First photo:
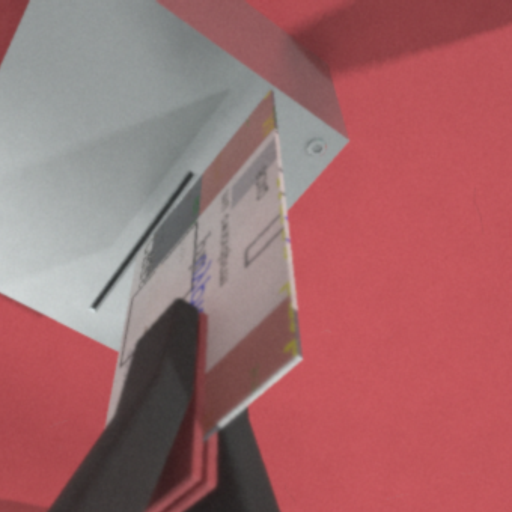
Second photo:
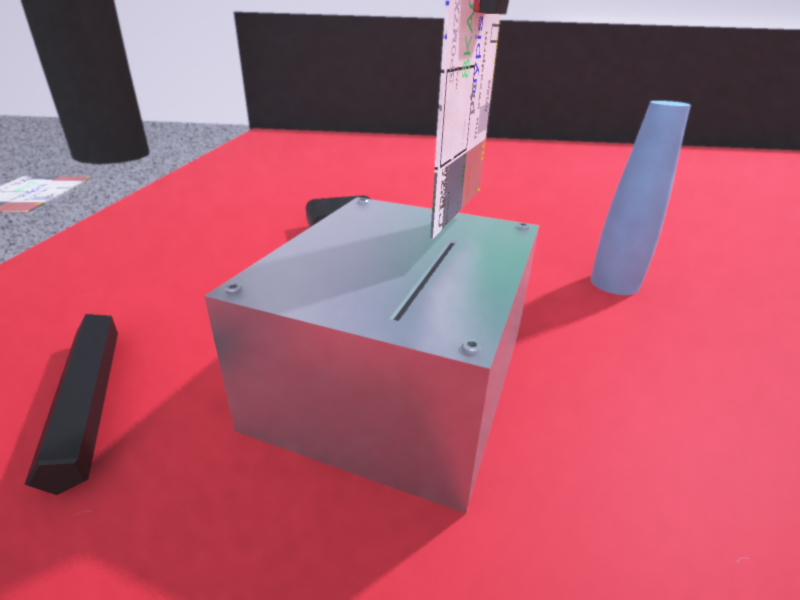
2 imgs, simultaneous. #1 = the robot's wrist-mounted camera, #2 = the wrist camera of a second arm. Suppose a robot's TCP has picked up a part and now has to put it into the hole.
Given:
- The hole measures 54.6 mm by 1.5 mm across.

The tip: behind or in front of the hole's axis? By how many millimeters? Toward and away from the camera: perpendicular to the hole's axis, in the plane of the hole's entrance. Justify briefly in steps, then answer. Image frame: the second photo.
The second photo: tip at [458, 211], hole at [428, 273]
The first photo: tip at [198, 180], hole at [137, 248]
Let g be the gap along the axis, d the offset away from the second photo's camera, and s the offset to the right in the second photo
s ≈ 7.8 mm
In the second photo it looks 22.1 mm out along the axis: 0.89 g + 0.46 d - 0.01 s = 22.1
In the first photo it looks -18.7 mm out along the axis: 0.56 g - 0.82 d + 0.1 s = -18.7
Solving: g = 9.3 mm, d = 30.1 mm
So: behind, 30.1 mm

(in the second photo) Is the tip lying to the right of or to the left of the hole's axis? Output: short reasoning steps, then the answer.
Tip at [458, 211], hole at [428, 273]
Gap along the axis ≈ 9.5 mm
Pushed straight in, it lands at [455, 237]
Its miss has a component of 23.6 px to the right
Scale that way ≈ 3.03 px/mm
Offset = 23.6 / 3.03 = 7.8 mm
So: right

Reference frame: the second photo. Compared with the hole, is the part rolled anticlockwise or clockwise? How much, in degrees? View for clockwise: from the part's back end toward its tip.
clockwise, 2°

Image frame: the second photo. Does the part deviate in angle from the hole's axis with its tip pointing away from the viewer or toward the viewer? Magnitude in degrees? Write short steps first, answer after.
If it were straight, the part would be seen about 71° from end-on
It's seen about 71° from end-on
Its back end leans 71 - 71 = 0°
So: 0°
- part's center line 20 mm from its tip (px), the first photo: [195, 224]
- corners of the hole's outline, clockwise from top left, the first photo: [187, 175], [192, 178], [96, 309], [91, 307]
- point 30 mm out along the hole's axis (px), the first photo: [125, 316]
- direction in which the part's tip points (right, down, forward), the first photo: [0.06, -0.68, 0.73]
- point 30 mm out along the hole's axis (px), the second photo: [435, 174]
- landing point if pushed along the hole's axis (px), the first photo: [200, 162]
